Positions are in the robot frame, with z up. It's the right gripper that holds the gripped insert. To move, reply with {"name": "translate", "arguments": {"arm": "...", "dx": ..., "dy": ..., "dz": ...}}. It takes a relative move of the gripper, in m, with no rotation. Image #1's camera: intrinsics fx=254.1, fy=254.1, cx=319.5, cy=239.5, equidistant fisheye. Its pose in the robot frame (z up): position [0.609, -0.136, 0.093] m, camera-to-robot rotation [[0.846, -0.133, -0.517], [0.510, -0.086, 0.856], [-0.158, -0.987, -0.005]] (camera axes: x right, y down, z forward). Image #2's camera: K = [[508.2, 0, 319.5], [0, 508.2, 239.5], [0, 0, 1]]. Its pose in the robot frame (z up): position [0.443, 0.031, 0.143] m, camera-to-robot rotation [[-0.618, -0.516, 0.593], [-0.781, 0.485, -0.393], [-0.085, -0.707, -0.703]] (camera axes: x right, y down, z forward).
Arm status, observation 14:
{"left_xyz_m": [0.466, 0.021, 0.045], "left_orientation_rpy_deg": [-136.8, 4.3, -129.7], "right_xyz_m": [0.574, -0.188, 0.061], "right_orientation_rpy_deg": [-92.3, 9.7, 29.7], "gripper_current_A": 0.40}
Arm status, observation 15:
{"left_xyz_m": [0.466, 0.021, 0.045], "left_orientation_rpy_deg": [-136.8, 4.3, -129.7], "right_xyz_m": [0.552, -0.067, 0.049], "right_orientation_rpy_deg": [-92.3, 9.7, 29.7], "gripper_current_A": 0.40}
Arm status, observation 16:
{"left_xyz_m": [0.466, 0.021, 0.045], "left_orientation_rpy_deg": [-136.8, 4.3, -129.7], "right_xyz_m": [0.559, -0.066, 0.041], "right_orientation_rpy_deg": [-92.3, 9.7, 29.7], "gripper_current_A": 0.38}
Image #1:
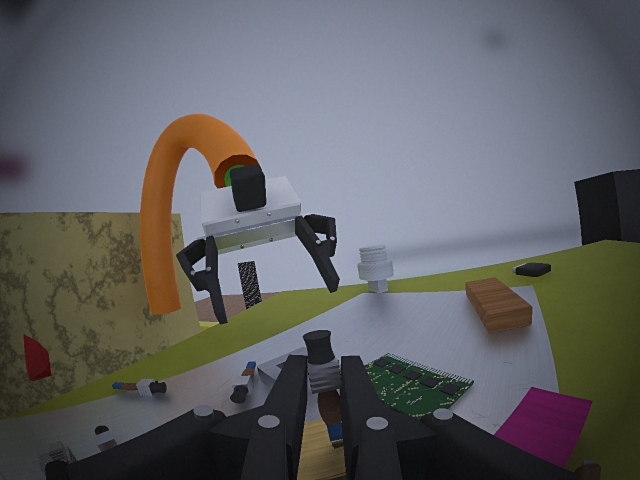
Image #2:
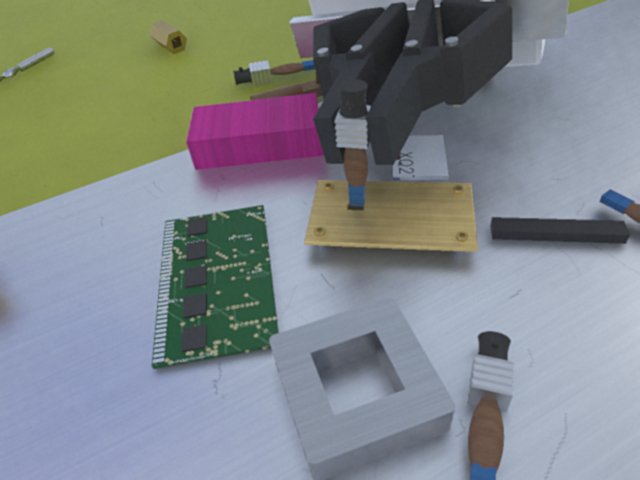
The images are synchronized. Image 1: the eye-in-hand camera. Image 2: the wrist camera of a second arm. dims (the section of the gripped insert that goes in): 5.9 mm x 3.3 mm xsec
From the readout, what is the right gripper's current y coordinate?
-0.066

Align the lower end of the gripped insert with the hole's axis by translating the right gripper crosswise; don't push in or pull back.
{"name": "translate", "arguments": {"arm": "right", "dx": 0.002, "dy": 0.000, "dz": 0.000}}

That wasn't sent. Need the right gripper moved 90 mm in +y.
{"name": "translate", "arguments": {"arm": "right", "dx": 0.000, "dy": 0.090, "dz": 0.000}}
